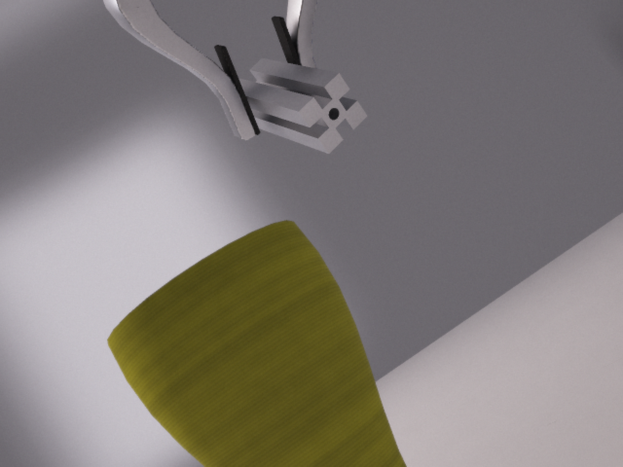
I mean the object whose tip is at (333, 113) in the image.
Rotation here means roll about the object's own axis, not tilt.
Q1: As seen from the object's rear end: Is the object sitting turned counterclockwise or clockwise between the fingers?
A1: clockwise

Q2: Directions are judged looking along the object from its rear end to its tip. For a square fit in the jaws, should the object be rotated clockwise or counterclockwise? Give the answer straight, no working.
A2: counterclockwise

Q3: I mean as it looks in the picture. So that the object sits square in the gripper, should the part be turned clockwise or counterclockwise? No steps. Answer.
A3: clockwise
